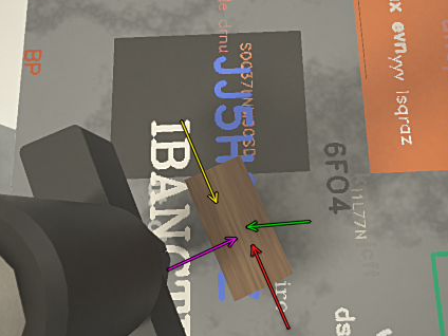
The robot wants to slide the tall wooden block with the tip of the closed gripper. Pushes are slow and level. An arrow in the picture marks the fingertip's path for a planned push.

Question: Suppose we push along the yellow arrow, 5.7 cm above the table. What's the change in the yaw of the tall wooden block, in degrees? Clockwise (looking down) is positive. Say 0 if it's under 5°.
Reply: -8
